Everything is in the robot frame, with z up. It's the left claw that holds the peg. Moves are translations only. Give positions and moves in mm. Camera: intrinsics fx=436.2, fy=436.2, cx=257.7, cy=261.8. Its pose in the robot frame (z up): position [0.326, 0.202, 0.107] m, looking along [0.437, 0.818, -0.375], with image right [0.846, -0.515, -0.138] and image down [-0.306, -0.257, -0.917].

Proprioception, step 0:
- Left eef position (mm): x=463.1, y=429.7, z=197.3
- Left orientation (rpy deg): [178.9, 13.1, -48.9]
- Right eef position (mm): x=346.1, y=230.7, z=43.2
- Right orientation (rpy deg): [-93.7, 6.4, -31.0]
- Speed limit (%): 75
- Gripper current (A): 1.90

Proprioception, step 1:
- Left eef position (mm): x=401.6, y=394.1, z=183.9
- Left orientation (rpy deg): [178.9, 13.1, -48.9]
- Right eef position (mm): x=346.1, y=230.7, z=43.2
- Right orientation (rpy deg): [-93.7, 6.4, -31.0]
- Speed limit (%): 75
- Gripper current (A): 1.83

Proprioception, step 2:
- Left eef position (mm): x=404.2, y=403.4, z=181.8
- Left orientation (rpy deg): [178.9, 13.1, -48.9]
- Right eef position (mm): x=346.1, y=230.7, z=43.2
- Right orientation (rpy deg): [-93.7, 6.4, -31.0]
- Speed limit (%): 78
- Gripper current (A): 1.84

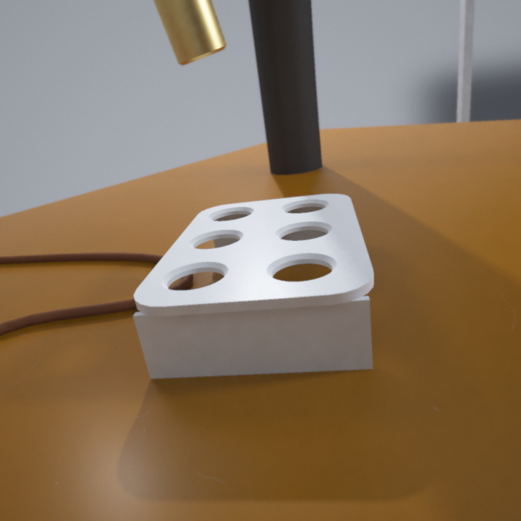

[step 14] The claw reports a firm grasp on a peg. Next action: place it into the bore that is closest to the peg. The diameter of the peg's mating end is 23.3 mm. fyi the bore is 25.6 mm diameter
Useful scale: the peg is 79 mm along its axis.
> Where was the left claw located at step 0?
x=463.1, y=429.7, z=197.3
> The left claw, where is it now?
x=404.2, y=403.4, z=181.8
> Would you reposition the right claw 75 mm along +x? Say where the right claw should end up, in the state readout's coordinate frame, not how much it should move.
x=421.1, y=230.7, z=43.2
